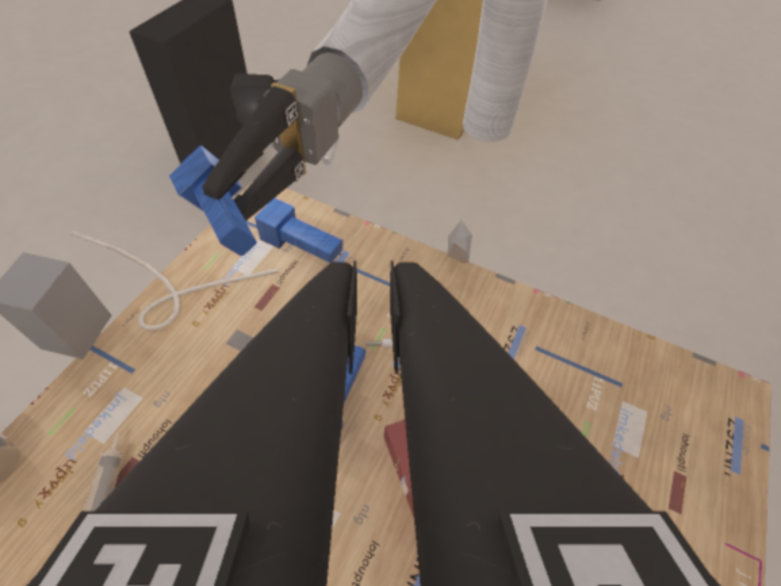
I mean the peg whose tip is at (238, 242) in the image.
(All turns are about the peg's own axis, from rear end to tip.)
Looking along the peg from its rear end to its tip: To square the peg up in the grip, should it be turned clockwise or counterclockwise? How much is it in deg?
Counterclockwise, 29°
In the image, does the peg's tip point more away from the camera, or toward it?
Toward
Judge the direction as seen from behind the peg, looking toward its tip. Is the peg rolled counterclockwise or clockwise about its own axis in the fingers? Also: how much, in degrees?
Clockwise, 29°
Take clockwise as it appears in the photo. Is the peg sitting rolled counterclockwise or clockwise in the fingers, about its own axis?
Counterclockwise
